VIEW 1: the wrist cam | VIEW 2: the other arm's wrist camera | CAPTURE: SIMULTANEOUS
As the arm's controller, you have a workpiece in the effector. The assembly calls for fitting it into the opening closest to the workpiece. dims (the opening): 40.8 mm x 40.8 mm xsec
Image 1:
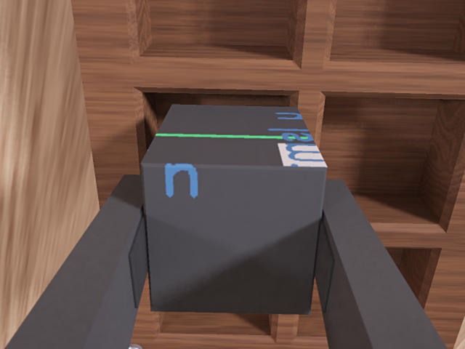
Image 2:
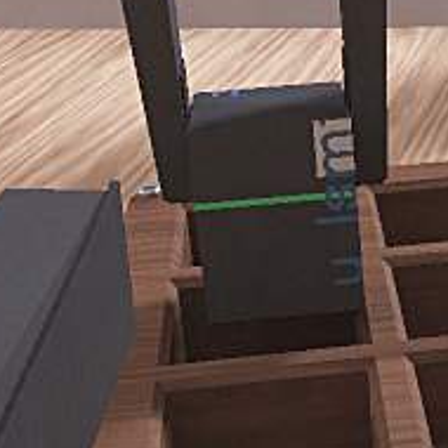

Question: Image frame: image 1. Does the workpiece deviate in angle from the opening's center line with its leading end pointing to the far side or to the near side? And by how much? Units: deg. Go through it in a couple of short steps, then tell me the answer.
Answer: Leading end at (233, 163)
30 mm back along its center line: (232, 213)
If it were straight, that would be at (231, 221)
The difference has a component of 7.5 px to the near side
At about 3.82 px/mm, that's 7.5 / 3.82 = 2.0 mm
Its tail end leans asin(2.0 / 30) = 4° that way, so its leading end points to the far side
So: 4 deg to the far side
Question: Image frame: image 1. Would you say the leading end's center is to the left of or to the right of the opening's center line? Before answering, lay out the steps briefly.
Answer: Leading end at (233, 163), opening at (215, 163)
Gap along the axis ≈ 3.1 mm
Pushed straight in, it lands at (233, 158)
Its miss has a component of 17.3 px right
Scale that way ≈ 3.43 px/mm
Offset = 17.3 / 3.43 = 5.0 mm
So: Right
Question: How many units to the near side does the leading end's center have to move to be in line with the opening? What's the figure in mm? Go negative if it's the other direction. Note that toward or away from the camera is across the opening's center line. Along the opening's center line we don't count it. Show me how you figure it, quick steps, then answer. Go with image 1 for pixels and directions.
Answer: Image 1: leading end at (233, 163), opening at (215, 163)
Image 2: leading end at (286, 290), opening at (264, 309)
Let g be the gap along the axis, d the offset away from image 1's camera, and s the offset to the right in image 1
s ≈ 5.0 mm
In image 1 it looks -0.8 mm out along the axis: 0.44 g + 0.9 d - 0.04 s = -0.8
In image 2 it looks 3.5 mm out along the axis: 0.91 g - 0.42 d - 0.03 s = 3.5
Solving: g = 3.0 mm, d = -2.1 mm
So: -2.1
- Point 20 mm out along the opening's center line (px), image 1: (212, 198)
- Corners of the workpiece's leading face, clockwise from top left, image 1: (174, 105), (294, 108), (286, 214), (177, 212)
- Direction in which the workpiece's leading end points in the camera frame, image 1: [0.01, -0.40, 0.92]
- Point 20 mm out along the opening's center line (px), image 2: (255, 226)
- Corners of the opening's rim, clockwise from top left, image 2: (176, 281), (350, 263), (362, 340), (167, 361)
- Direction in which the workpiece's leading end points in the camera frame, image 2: [0.05, 0.95, 0.30]
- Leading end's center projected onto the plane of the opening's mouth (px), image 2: (287, 303)
